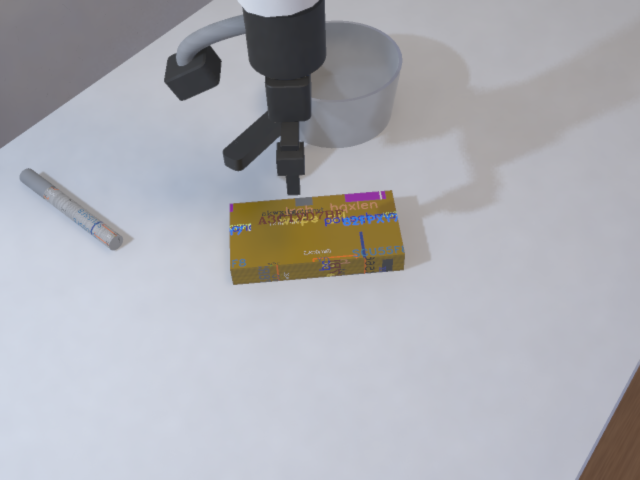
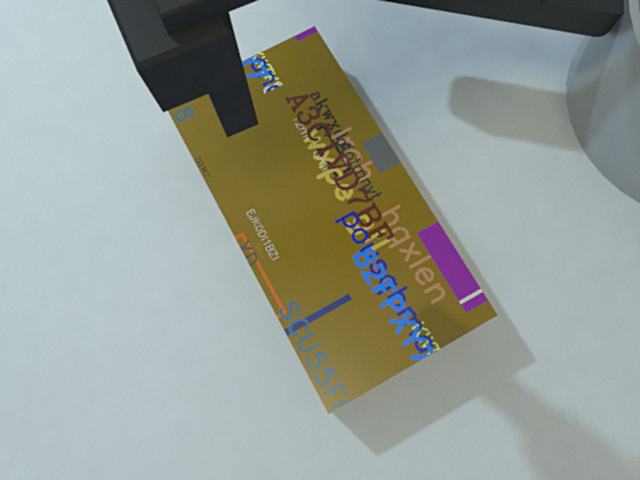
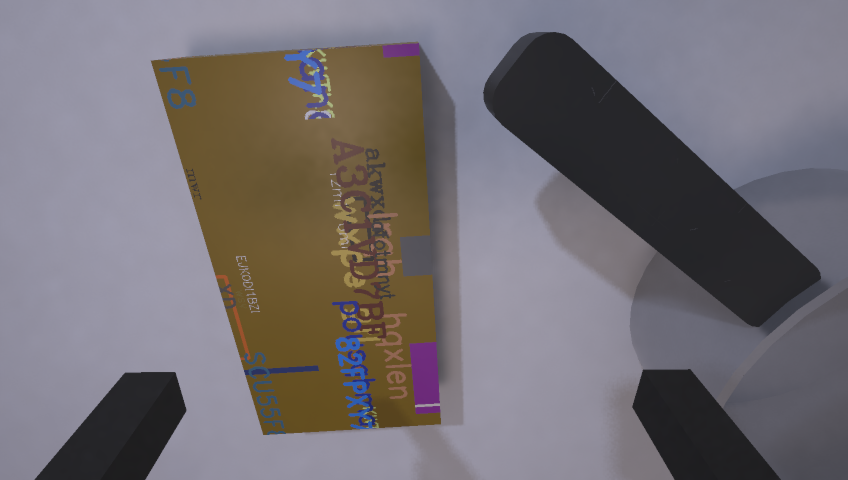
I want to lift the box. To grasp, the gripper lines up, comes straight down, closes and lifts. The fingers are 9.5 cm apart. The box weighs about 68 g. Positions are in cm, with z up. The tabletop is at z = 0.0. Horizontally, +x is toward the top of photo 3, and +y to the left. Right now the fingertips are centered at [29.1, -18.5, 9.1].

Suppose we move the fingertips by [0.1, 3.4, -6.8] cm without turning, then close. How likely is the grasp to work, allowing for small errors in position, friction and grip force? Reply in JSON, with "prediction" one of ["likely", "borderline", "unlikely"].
{"prediction": "borderline"}

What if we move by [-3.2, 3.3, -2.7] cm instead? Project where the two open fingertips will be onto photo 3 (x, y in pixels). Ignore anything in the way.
[138, 403] and [461, 401]

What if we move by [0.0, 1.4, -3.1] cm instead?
[185, 305] and [534, 304]

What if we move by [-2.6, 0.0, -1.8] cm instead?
[238, 410] and [585, 407]

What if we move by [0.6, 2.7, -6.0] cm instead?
[182, 238] and [473, 239]

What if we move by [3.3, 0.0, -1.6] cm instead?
[183, 211] and [631, 213]

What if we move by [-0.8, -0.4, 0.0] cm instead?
[210, 415] and [642, 412]

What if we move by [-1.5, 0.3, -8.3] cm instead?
[284, 261] and [524, 262]
